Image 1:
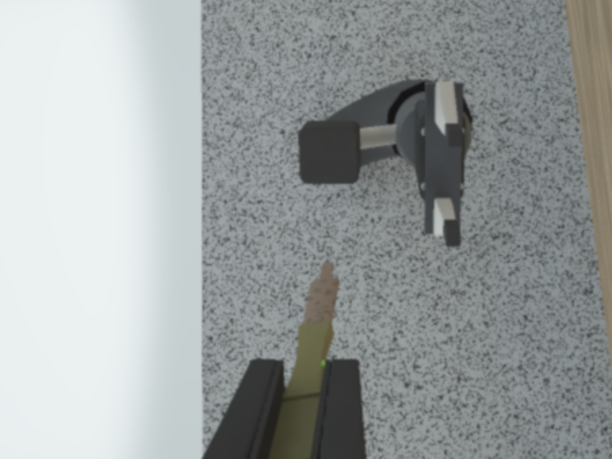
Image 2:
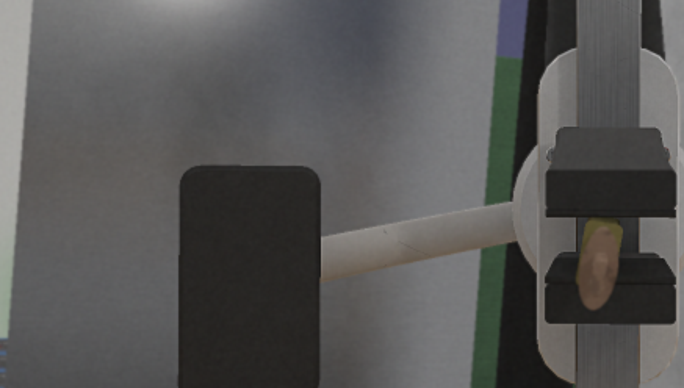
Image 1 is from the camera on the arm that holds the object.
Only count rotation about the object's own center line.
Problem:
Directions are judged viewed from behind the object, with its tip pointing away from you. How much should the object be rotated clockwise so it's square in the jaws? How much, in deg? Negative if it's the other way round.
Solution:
10
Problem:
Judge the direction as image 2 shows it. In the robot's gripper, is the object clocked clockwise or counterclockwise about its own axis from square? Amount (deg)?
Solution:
10 degrees clockwise
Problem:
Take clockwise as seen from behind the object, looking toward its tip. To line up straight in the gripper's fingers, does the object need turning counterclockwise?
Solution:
no
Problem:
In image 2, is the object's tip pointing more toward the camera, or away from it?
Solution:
toward
